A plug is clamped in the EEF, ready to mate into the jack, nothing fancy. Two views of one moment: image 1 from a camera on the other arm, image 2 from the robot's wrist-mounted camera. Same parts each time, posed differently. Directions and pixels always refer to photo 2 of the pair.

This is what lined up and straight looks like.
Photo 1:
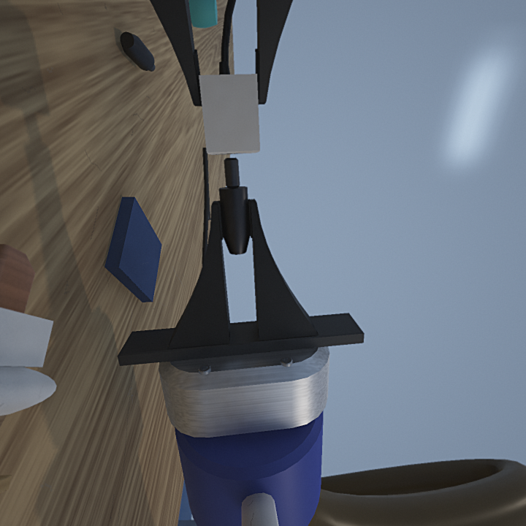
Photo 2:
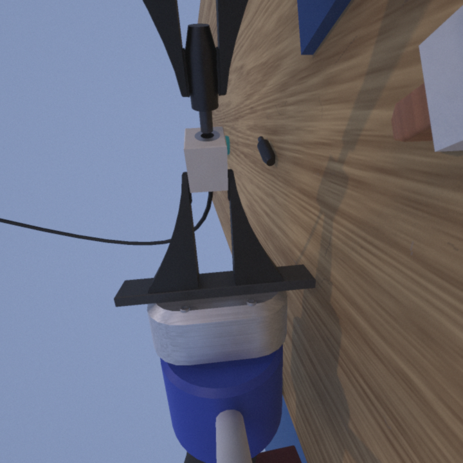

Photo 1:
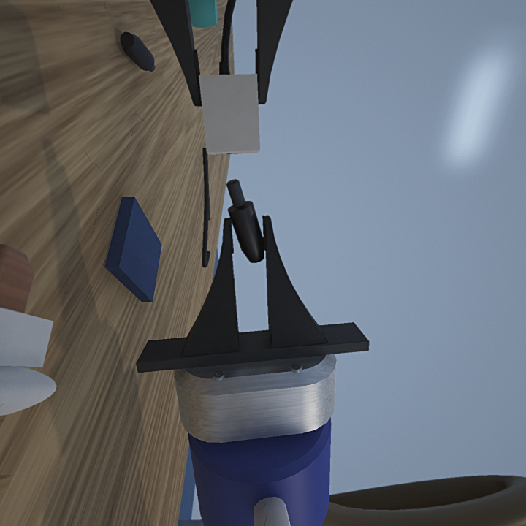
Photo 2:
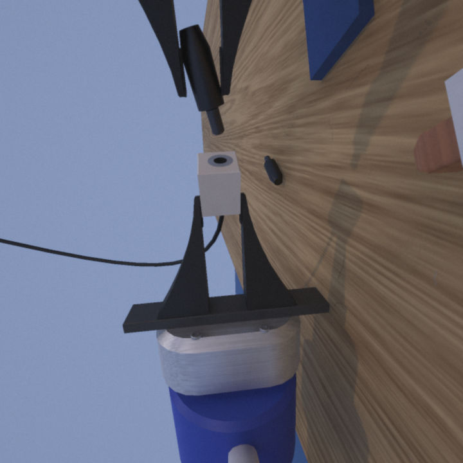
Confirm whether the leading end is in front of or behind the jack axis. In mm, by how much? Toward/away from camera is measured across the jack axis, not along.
Behind, 5.0 mm
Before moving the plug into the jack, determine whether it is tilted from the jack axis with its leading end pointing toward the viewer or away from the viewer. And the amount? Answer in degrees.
Toward, 8.0 degrees
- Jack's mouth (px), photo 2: (220, 160)
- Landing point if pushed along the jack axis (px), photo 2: (220, 155)
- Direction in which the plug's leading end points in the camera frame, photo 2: [0.26, 0.78, 0.56]

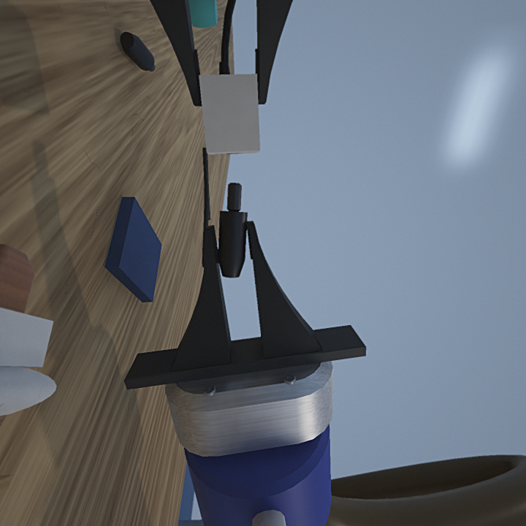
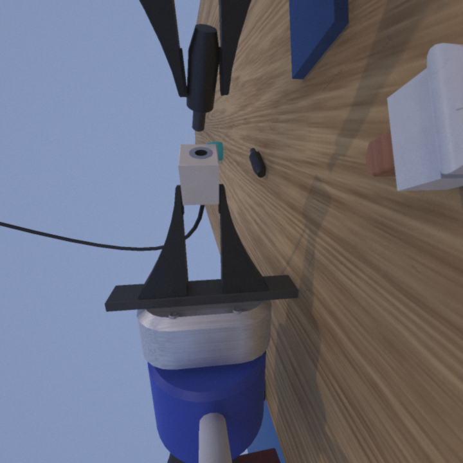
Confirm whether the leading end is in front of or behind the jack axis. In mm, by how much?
Behind, 1.2 mm
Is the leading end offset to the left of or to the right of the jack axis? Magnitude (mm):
Left, 0.8 mm
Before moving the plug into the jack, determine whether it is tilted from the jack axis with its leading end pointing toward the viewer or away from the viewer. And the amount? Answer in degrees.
Away, 8.9 degrees
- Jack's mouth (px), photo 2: (201, 152)
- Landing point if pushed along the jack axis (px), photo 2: (199, 151)
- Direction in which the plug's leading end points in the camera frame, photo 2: [-0.18, 0.58, 0.79]

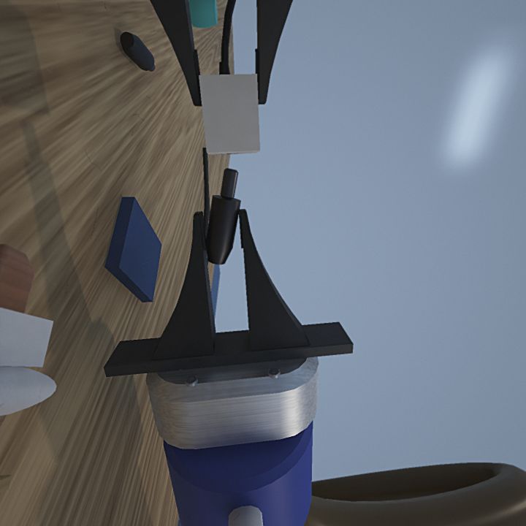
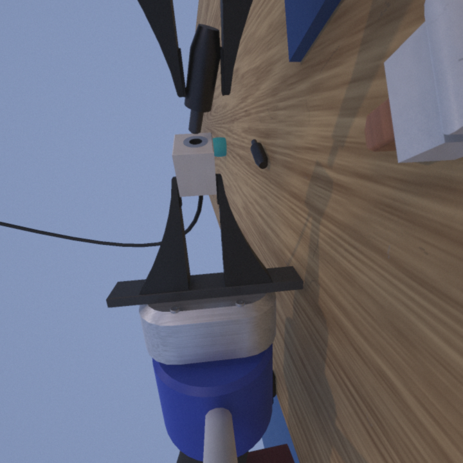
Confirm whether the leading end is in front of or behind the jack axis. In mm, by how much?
In front, 2.0 mm
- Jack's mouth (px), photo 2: (195, 141)
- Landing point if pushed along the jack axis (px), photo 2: (195, 143)
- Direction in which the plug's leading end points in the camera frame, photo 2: [-0.23, 0.70, 0.68]

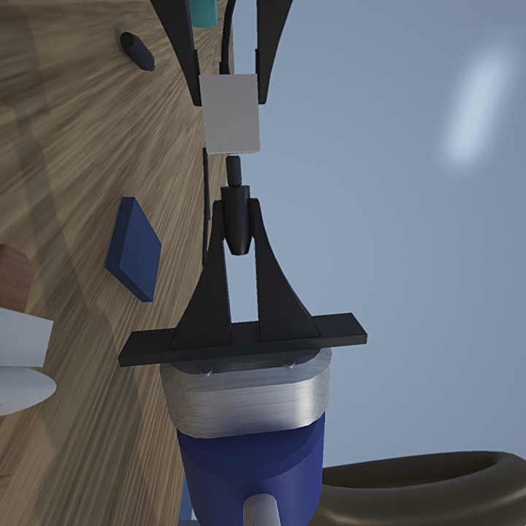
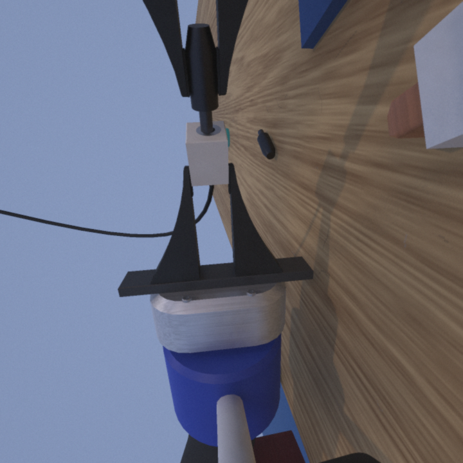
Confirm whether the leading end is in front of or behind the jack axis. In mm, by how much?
In front, 3.4 mm
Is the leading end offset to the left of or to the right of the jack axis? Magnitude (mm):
Left, 0.8 mm
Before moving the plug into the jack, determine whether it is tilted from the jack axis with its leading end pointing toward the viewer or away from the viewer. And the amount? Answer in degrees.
0.0 degrees
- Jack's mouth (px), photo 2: (208, 129)
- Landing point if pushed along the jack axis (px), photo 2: (207, 133)
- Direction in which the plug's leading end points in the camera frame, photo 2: [0.01, 0.68, 0.74]

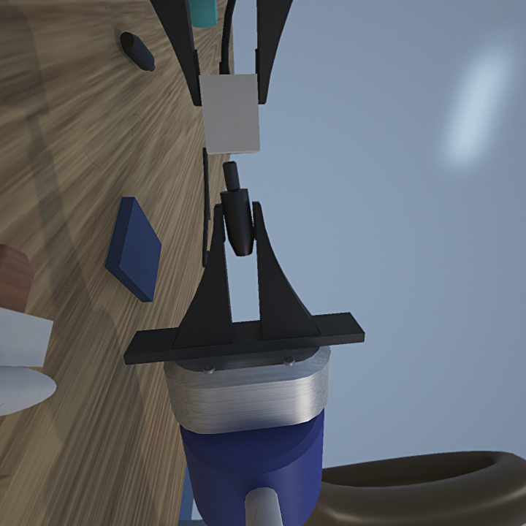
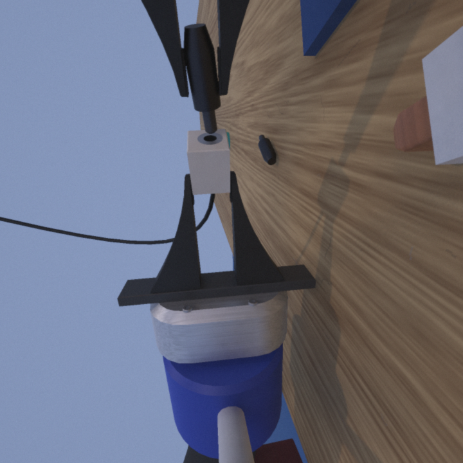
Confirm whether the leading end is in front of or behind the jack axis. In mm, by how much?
Behind, 0.8 mm
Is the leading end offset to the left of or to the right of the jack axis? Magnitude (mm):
Right, 0.8 mm
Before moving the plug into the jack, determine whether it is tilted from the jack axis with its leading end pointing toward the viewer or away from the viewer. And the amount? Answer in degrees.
0.0 degrees
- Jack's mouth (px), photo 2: (210, 138)
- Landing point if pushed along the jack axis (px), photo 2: (211, 137)
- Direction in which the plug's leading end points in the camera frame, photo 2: [0.09, 0.67, 0.73]
